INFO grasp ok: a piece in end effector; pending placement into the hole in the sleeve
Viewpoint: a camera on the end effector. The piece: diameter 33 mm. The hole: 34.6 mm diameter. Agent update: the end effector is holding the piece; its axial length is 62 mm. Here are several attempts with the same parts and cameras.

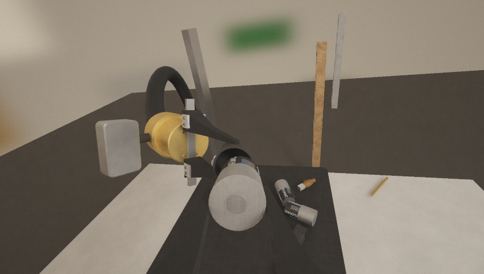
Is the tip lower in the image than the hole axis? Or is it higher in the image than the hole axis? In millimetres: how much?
Lower, 4.8 mm

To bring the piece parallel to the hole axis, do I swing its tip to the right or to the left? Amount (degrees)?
Left, 2°

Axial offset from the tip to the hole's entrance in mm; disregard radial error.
Hard to tell from nearly end-on: about 6 to 26 mm. A side view would help.

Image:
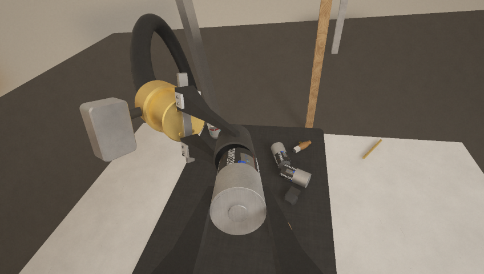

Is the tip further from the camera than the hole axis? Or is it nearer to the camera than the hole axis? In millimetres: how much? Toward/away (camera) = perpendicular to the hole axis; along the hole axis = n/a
Further, 0.4 mm

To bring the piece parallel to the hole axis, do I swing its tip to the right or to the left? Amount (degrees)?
Left, 2°

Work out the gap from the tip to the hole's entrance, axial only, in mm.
5.8 mm
